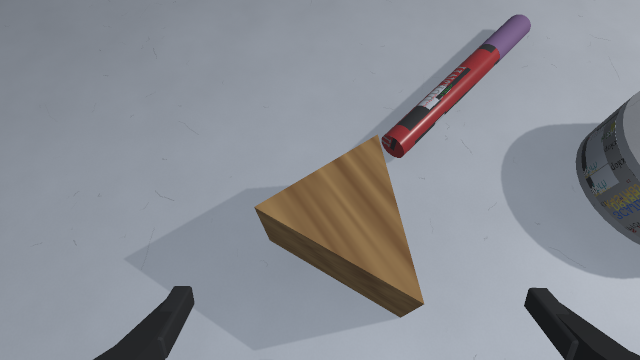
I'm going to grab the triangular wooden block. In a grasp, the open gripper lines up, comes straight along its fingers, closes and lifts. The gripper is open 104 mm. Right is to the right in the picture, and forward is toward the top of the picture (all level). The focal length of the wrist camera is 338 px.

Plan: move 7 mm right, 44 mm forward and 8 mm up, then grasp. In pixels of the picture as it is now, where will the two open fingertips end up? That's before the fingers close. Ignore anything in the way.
[226, 162] and [519, 161]

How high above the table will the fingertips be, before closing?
65 mm

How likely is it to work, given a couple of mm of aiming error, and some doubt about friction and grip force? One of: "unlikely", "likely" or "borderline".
unlikely
